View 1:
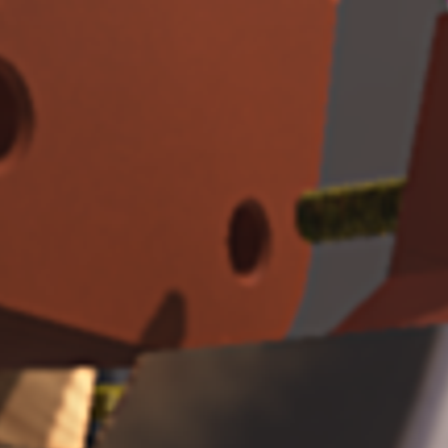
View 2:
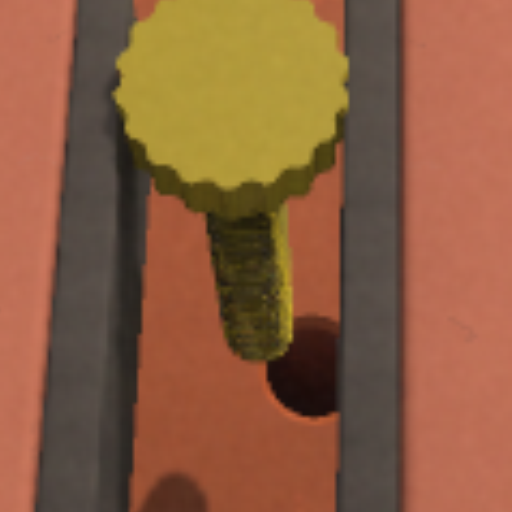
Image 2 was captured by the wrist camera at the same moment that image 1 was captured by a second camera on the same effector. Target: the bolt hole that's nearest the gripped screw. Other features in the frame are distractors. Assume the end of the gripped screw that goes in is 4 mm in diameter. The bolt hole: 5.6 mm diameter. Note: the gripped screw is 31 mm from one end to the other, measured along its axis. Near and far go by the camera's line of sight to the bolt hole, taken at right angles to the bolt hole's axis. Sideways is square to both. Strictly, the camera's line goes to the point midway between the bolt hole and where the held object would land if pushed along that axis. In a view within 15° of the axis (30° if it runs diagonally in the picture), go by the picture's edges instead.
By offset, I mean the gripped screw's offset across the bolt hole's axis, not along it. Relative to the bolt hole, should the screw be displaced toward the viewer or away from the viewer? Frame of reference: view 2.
Away from the viewer
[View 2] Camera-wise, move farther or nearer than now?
Farther
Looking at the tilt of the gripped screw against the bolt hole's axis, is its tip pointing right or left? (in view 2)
Right
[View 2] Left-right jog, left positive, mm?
-3.9 mm
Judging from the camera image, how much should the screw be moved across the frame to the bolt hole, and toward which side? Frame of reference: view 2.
3.9 mm toward the right
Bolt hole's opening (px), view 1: (250, 241)
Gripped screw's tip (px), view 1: (308, 218)
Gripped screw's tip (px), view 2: (258, 330)
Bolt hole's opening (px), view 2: (314, 369)
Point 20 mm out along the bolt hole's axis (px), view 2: (383, 255)
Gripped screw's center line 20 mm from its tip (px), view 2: (243, 186)
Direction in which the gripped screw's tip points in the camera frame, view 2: [0.00, 0.41, 0.91]
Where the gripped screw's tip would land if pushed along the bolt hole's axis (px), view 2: (241, 365)
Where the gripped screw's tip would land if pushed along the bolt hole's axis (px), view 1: (221, 221)
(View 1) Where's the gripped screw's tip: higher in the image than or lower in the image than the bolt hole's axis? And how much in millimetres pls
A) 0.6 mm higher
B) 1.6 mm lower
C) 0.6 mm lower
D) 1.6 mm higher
D
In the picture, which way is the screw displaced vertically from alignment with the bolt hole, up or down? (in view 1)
Up
